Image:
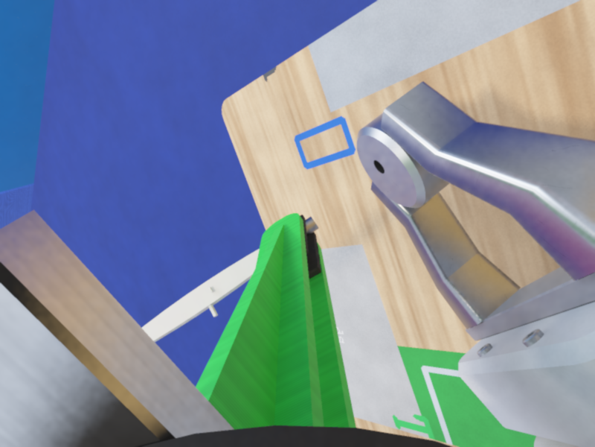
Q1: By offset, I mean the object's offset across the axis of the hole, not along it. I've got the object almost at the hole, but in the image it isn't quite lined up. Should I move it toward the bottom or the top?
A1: top
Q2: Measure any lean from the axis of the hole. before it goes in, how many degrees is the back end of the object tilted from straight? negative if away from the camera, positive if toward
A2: -12°
